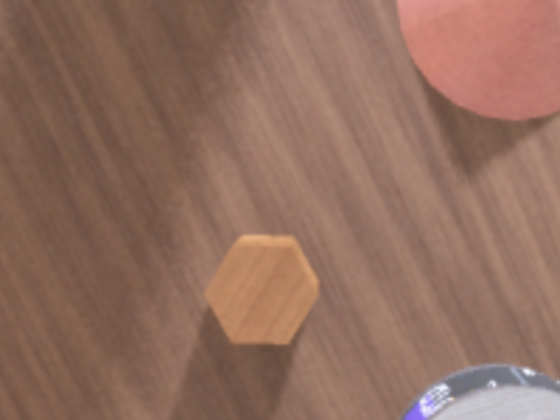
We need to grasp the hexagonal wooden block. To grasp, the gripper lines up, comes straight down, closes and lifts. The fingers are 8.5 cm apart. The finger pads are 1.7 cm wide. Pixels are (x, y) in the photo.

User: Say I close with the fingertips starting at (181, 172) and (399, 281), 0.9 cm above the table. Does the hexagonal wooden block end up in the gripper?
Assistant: No
